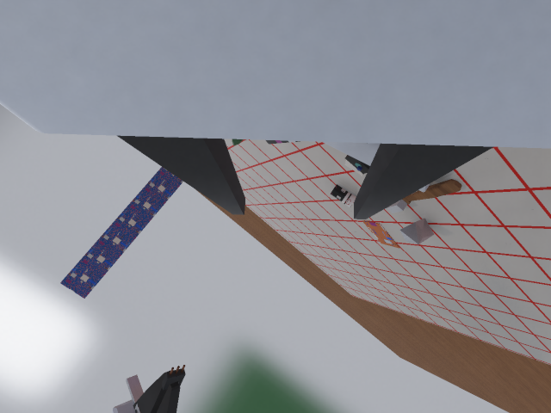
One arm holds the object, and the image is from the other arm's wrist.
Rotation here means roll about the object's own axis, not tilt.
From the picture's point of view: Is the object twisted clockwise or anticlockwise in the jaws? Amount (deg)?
clockwise, 9 deg

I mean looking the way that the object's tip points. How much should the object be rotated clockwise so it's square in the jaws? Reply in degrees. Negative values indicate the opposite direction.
9

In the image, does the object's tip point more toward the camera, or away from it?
toward
